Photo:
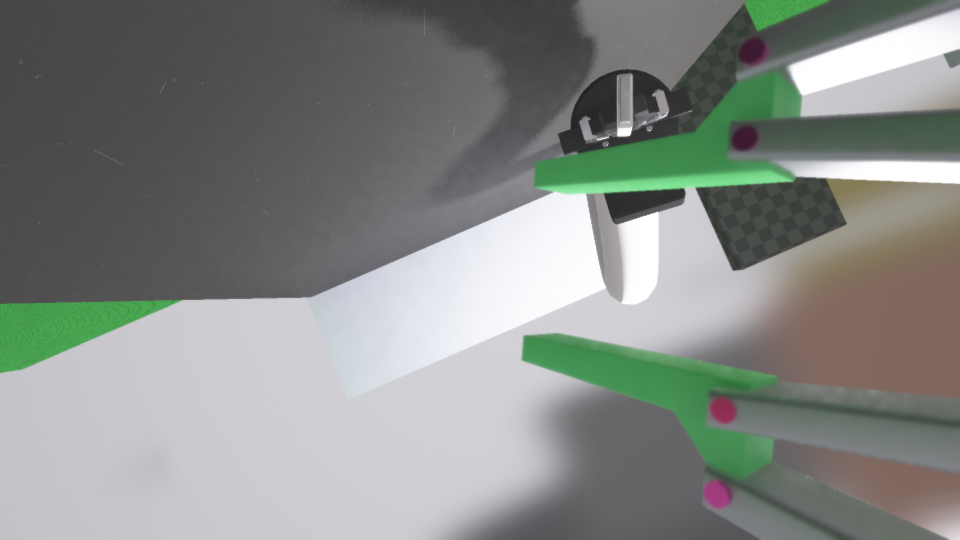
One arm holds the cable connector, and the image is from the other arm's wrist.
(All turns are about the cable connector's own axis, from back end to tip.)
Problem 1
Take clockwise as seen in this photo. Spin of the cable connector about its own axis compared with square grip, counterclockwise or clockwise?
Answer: Clockwise
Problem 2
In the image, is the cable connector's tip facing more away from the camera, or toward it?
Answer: Toward
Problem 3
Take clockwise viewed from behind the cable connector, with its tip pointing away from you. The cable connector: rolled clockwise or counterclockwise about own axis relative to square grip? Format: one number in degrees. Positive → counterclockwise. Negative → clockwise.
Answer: +16
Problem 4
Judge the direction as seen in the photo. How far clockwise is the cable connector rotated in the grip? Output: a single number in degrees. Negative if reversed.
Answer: +16
